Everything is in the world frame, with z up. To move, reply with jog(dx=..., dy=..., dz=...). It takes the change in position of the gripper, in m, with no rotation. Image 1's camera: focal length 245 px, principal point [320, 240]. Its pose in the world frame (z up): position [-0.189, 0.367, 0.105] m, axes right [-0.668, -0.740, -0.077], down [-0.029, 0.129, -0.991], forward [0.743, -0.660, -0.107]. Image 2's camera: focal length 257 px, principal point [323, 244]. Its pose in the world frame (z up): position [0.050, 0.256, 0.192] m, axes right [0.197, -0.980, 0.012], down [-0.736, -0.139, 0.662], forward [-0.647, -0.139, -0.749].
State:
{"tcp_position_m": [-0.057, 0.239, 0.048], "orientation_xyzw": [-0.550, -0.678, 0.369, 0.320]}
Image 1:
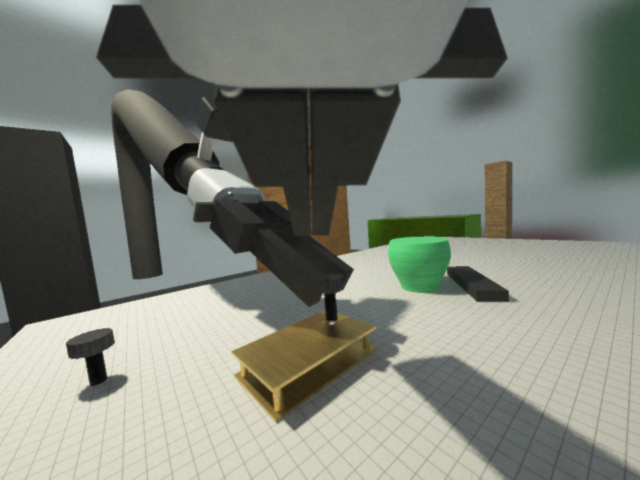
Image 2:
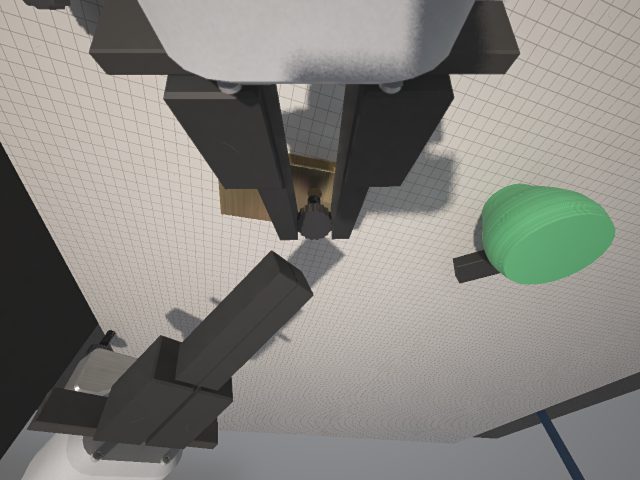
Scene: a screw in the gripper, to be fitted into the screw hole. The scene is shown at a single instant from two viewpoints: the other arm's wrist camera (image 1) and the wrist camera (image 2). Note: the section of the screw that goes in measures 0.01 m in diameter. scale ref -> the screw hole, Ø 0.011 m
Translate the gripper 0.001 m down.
jog(dx=0.000, dy=0.000, dz=-0.001)

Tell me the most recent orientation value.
[-0.550, -0.678, 0.369, 0.320]
